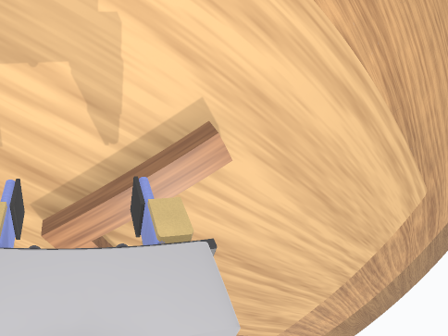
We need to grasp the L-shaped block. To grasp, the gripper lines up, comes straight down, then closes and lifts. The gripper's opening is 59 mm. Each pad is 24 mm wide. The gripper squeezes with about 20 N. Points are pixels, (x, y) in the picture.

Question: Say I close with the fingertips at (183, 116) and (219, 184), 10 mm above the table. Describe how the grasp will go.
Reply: It's held firmly, and lifts cleanly.
